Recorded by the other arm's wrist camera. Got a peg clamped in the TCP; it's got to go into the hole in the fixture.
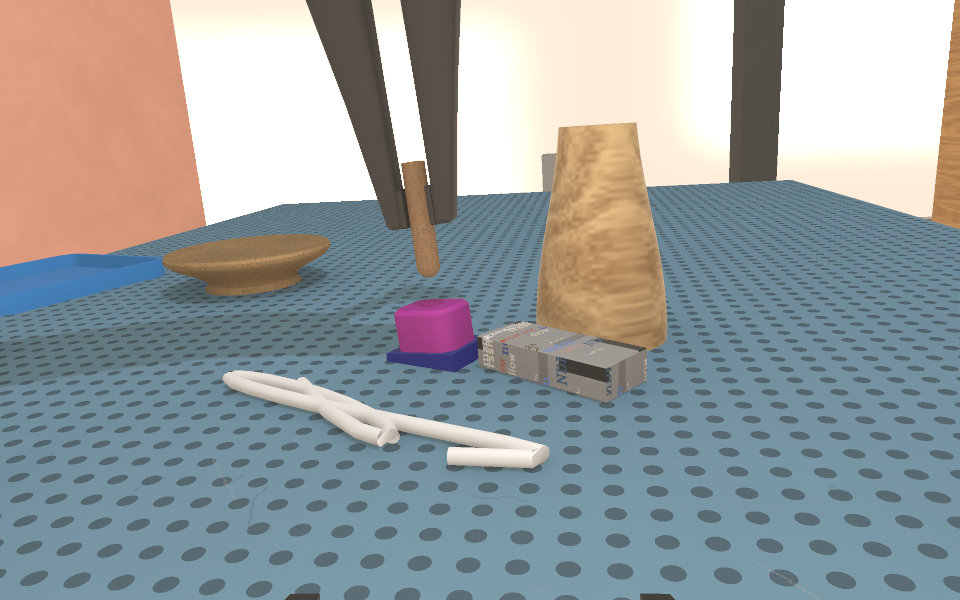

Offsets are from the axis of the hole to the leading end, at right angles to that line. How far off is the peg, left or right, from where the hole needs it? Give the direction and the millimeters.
1.2 mm right
